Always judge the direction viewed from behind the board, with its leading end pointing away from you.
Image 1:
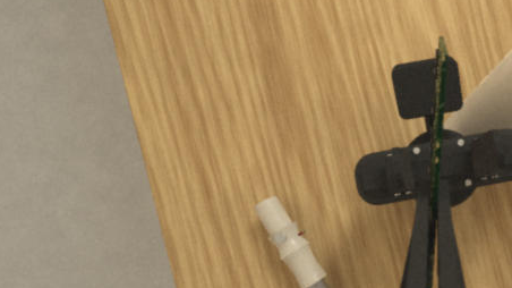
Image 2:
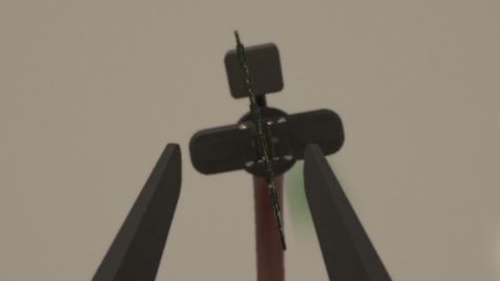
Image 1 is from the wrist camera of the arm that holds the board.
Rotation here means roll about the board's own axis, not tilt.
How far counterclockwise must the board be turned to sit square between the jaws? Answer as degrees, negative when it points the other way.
3
